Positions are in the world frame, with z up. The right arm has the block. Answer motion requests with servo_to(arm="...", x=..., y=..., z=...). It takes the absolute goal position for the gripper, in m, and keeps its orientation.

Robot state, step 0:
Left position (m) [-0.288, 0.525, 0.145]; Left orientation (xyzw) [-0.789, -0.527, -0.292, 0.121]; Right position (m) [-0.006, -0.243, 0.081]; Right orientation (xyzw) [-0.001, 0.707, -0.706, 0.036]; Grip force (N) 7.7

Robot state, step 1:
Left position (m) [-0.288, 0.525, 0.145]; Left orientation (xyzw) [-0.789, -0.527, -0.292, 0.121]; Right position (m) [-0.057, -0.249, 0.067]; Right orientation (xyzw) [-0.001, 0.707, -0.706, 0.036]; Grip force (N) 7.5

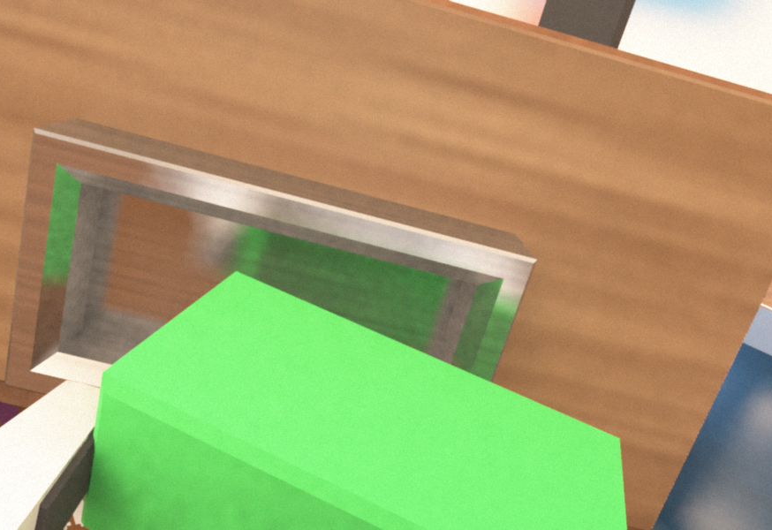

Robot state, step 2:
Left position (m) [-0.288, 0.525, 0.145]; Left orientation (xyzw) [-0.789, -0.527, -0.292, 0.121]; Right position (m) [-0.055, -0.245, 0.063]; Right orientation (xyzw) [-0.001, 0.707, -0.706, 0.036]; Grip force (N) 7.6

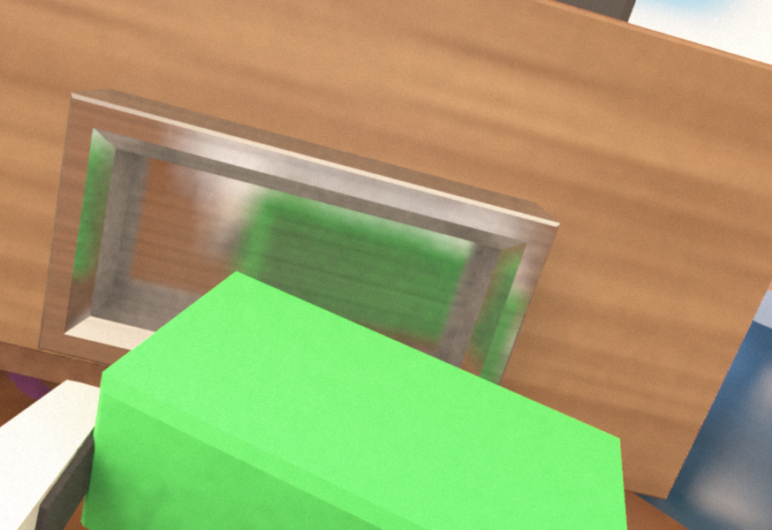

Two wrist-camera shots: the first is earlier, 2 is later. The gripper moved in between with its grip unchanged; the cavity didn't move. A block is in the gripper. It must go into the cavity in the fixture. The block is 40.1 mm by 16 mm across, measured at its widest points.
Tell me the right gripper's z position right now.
0.063 m
